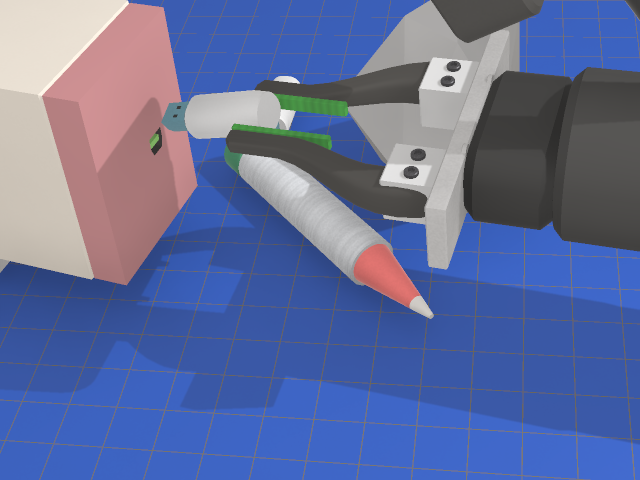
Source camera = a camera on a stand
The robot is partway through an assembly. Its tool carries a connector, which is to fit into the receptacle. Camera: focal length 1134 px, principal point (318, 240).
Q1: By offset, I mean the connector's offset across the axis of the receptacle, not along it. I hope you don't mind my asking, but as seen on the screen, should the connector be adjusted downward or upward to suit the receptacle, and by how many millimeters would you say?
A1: Downward, 8.8 mm
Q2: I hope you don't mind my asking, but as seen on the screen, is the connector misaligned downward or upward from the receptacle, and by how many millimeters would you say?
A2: Upward, 8.8 mm
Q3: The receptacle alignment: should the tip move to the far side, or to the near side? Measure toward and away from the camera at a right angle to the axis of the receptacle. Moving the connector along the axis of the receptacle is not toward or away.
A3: far side
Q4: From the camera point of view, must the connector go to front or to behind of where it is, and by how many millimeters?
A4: To behind, 7.0 mm
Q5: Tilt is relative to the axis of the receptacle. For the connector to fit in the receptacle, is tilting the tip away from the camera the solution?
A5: No
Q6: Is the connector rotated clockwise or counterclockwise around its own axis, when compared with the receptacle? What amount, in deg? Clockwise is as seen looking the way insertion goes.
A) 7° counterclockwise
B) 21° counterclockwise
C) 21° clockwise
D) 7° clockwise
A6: B
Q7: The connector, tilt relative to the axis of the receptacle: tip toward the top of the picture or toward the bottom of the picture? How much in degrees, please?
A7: down, 10°
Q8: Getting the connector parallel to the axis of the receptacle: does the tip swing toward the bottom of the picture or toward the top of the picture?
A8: up
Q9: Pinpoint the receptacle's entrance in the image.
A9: (156, 142)
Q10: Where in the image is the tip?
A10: (170, 118)
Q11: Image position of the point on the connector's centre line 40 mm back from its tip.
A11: (263, 112)
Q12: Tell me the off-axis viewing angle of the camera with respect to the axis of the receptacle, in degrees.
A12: 63°
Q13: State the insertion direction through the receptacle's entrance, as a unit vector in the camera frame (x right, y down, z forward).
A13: [-0.93, -0.19, 0.32]
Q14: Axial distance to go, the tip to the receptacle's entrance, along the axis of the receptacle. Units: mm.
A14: 7.6 mm
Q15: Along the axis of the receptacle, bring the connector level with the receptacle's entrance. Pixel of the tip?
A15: (151, 115)
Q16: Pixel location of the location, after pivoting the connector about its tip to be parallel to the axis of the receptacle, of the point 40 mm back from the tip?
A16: (277, 137)
